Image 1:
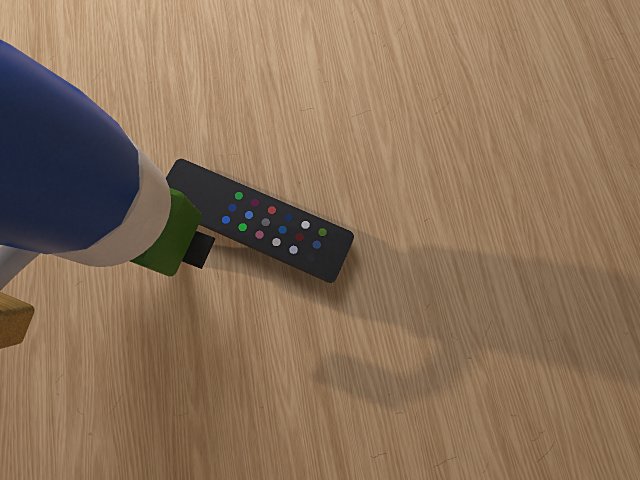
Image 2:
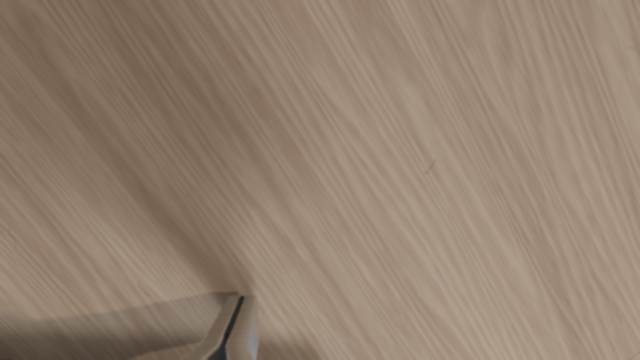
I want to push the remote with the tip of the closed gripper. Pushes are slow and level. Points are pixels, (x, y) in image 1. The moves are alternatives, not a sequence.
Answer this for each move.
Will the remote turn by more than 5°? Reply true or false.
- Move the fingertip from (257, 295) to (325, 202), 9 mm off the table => true
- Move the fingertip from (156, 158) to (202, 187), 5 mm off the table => false
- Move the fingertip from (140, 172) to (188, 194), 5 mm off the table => false
